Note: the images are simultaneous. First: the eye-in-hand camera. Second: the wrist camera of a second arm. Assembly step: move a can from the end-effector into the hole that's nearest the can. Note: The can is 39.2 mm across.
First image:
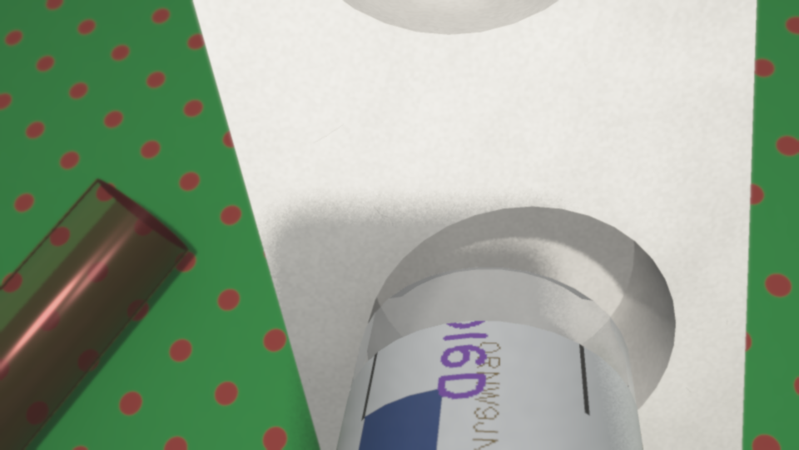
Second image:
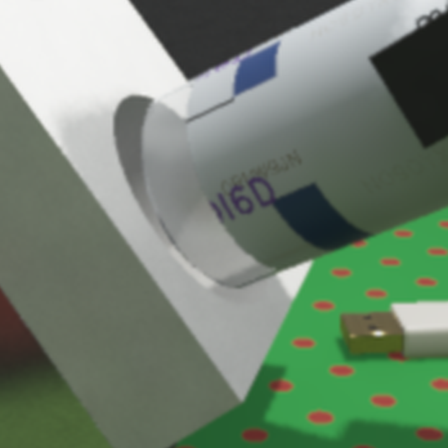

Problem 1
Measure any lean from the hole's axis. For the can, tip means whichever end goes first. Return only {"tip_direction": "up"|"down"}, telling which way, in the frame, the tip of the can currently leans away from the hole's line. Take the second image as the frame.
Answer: {"tip_direction": "up"}

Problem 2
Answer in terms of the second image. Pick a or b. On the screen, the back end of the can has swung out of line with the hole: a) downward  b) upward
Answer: a

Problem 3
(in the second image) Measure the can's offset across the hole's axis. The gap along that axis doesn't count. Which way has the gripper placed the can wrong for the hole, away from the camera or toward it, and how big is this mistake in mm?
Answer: Toward the camera, 5 mm.

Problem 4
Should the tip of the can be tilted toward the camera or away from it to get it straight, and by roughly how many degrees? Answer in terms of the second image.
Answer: Toward the camera, 8°

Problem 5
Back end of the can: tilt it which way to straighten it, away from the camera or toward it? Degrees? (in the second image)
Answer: Away from the camera, 8°

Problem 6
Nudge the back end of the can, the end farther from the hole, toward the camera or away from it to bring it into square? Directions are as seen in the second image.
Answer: Away from it
